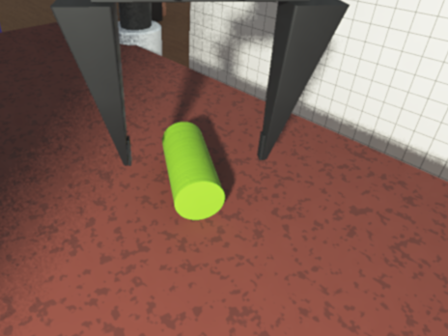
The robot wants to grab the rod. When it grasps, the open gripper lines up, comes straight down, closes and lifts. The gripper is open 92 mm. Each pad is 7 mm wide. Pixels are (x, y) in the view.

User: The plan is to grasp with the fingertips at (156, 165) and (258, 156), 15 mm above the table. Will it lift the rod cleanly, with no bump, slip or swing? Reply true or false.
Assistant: true
